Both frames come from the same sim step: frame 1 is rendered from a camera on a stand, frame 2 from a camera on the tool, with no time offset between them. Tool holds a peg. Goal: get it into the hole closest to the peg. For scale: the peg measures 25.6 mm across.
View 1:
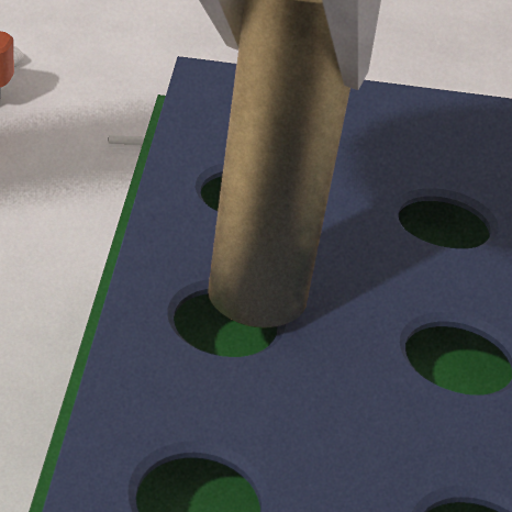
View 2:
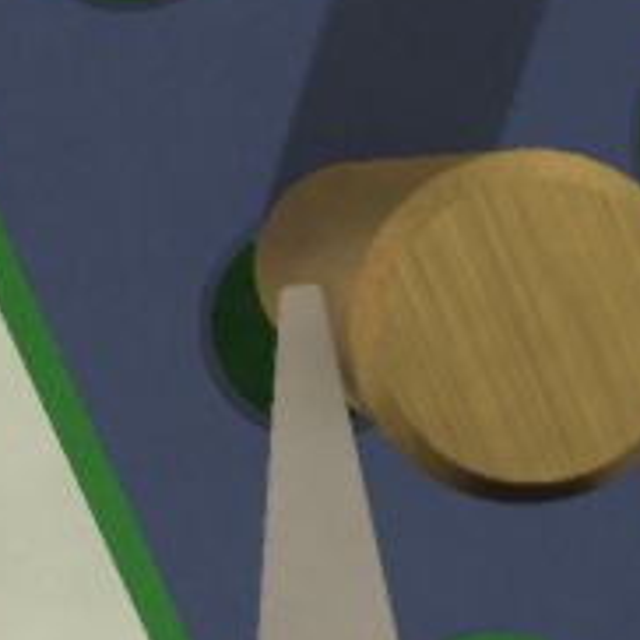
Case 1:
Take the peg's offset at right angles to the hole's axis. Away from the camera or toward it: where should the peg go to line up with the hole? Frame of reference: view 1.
Toward it

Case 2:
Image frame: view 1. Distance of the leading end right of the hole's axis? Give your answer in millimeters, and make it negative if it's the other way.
7

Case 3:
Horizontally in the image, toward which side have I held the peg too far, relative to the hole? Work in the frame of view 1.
The right.

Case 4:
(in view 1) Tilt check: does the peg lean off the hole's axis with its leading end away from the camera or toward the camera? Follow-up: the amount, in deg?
0°

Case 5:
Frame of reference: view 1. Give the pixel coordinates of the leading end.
(256, 300)

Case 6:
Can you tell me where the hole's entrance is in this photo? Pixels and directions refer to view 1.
(226, 316)

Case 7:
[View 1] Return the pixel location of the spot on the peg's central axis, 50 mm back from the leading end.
(283, 135)

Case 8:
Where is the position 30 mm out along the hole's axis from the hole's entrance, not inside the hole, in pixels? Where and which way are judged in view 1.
(239, 222)

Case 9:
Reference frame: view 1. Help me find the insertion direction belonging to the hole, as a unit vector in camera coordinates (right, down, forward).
[-0.05, 0.79, 0.61]

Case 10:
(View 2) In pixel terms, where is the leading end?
(355, 264)

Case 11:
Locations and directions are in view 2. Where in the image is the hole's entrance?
(317, 323)

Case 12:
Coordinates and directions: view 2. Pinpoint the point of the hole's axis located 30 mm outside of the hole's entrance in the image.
(349, 347)

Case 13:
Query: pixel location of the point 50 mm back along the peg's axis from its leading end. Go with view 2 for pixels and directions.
(428, 292)

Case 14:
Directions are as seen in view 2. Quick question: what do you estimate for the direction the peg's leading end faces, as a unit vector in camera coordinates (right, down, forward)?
[0.00, -0.10, 1.00]

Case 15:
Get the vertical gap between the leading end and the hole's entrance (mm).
3 mm

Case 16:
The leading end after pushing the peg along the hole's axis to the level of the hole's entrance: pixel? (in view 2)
(352, 263)

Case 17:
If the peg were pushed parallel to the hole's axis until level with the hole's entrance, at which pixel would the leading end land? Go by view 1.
(255, 307)
